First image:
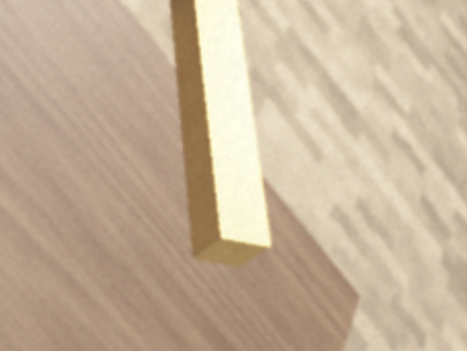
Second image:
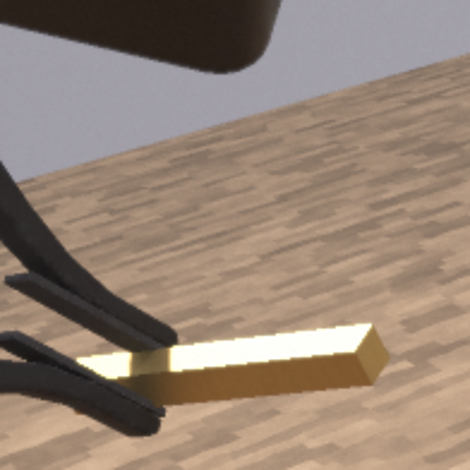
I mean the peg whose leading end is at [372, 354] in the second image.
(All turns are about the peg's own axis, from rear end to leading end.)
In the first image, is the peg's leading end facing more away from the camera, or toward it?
Toward
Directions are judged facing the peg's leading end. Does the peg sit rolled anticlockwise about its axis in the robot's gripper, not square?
No
